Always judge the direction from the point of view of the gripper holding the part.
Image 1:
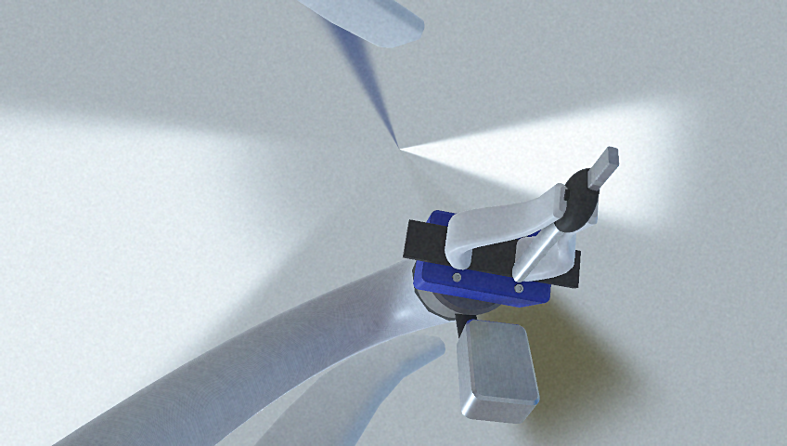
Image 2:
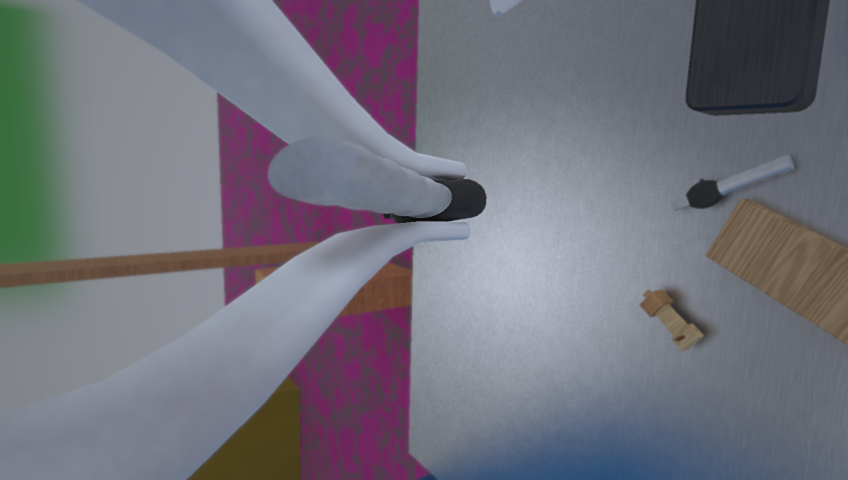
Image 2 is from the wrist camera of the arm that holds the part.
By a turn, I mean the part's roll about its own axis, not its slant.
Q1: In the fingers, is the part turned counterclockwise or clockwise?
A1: Counterclockwise
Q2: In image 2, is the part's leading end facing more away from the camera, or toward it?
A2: Away
